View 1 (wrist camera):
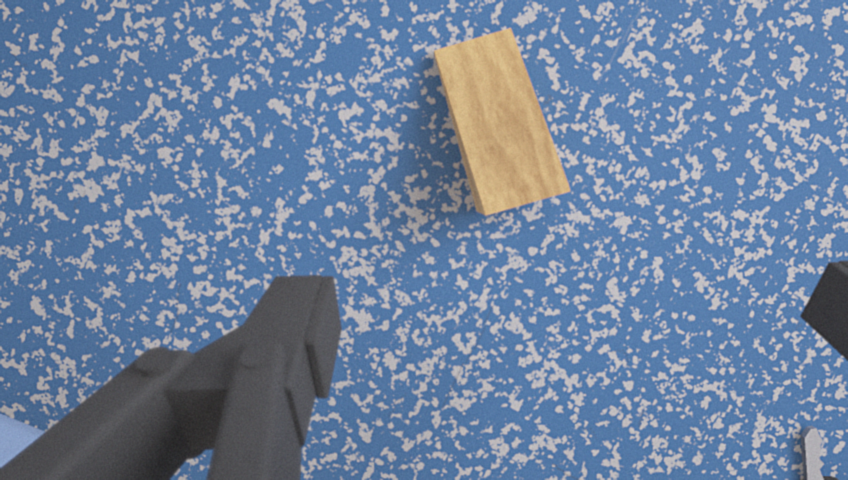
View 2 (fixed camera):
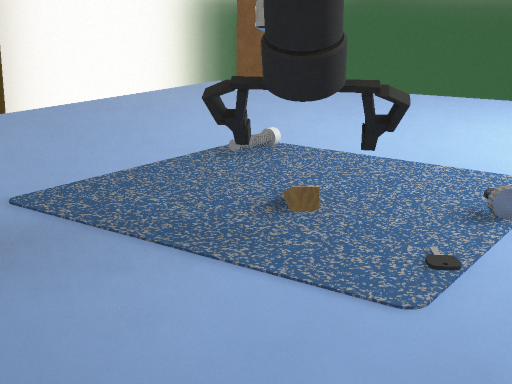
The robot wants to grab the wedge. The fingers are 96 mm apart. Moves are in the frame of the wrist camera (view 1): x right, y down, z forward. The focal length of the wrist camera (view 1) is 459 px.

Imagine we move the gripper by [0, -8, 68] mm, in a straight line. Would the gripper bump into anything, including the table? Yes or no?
Yes
